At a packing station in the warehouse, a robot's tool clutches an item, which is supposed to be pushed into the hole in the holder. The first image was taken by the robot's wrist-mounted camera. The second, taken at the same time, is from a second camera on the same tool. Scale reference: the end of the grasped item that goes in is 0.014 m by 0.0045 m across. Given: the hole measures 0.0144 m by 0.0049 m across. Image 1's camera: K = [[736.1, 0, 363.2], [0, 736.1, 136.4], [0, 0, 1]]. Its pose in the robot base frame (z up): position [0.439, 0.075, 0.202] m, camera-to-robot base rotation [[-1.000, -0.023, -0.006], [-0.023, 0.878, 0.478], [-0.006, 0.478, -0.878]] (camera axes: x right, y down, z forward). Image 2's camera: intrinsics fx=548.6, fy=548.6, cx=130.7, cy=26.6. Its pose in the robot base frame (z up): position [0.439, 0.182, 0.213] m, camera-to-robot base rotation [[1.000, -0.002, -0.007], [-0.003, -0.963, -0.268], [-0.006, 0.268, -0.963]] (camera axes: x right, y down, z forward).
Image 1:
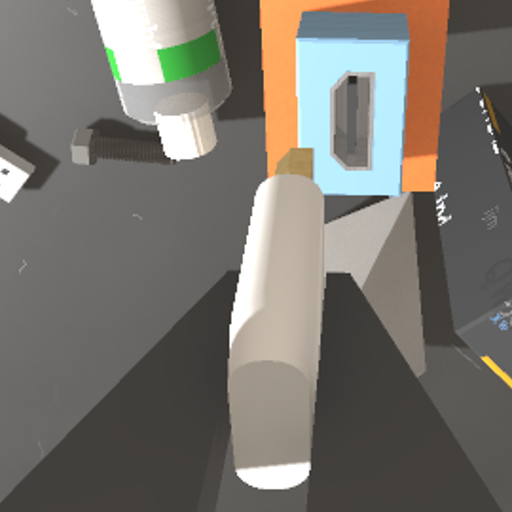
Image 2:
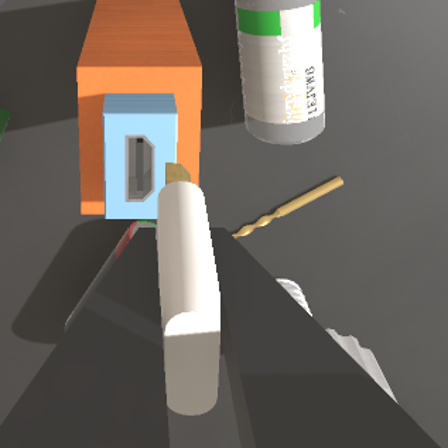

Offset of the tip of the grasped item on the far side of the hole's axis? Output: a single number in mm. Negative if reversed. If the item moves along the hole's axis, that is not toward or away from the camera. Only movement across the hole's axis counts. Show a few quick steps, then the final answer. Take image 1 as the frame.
Image 1: leading end at (296, 195), hole at (351, 122)
Image 2: leading end at (177, 196), hole at (140, 169)
Let g be the gap along the axis, d the offset away from image 1's camera, and s the offset to the right in image 1
s ≈ -6.4 mm
In image 1 it looks 9.4 mm out along the axis: 0.46 g + 0.89 d + 0.06 s = 9.4
In image 2 it looks 5.0 mm out along the axis: 0.5 g - 0.86 d - 0.09 s = 5.0
Solving: g = 14.7 mm, d = 3.4 mm
Final answer: 3.4

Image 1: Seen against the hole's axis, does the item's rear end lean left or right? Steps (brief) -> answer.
Leading end at (296, 195)
30 mm back along its center line: (276, 378)
If it were straight, that would be at (267, 378)
The difference has a component of 8.9 px right
At about 11.18 px/mm, that's 8.9 / 11.18 = 0.8 mm
Its rear end leans asin(0.8 / 30) = 2° that way, so its leading end points left
Final answer: right
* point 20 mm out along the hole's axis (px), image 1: (348, 201)
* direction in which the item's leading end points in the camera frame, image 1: [-0.02, -0.48, 0.88]
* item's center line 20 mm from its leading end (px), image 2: (183, 274)
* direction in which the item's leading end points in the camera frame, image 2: [0.03, -0.27, 0.96]
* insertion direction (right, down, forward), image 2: [0.01, -0.27, 0.96]
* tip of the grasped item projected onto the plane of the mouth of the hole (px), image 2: (172, 156)
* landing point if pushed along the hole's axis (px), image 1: (304, 139)

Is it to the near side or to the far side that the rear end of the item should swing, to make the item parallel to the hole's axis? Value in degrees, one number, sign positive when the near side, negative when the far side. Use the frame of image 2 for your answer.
0

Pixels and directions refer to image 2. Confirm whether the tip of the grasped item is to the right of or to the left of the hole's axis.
right

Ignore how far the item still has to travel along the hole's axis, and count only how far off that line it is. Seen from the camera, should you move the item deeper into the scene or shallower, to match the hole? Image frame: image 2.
Deeper

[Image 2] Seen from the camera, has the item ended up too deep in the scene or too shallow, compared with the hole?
Too shallow
